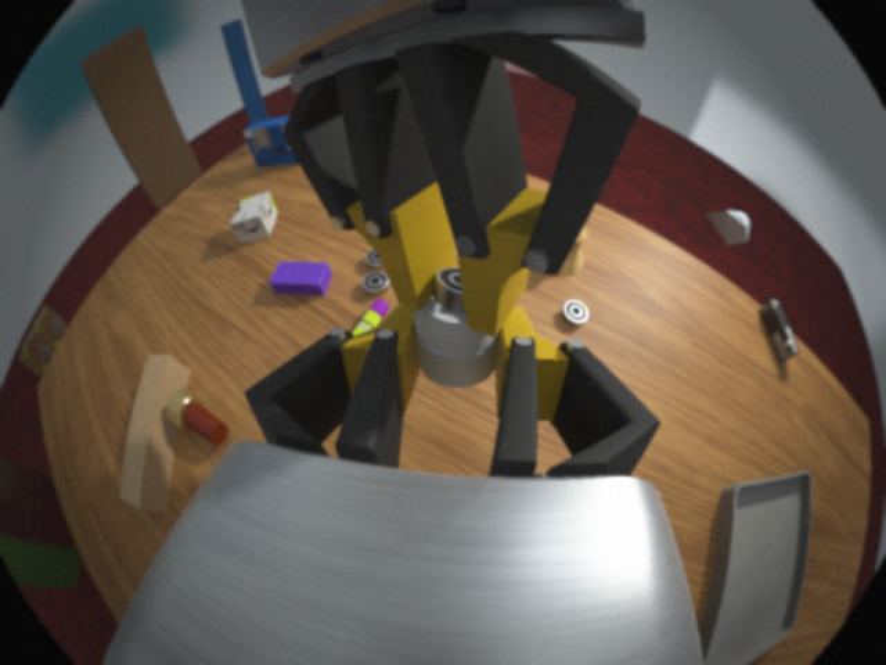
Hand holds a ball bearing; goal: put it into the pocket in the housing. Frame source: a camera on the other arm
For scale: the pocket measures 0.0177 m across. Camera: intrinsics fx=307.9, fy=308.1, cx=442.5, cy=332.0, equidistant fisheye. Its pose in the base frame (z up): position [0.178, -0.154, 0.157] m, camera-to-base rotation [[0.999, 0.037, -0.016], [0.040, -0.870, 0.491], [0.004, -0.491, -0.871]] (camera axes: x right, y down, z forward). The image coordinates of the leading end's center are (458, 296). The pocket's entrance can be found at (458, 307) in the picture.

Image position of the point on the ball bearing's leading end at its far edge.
(458, 284)

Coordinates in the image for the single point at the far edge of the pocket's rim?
(458, 293)

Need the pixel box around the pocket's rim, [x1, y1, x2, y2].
[430, 293, 485, 322]

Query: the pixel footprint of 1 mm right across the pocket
3.1

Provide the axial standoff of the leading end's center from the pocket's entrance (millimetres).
4 mm

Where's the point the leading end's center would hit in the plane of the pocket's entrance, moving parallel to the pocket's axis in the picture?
(458, 307)

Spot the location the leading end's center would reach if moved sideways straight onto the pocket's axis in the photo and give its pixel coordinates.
(458, 296)

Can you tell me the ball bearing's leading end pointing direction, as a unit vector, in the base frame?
[-0.19, -0.38, -0.91]

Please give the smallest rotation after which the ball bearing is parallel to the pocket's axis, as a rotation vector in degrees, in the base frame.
[-1, -12, 5]

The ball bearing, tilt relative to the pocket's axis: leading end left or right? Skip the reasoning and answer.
left
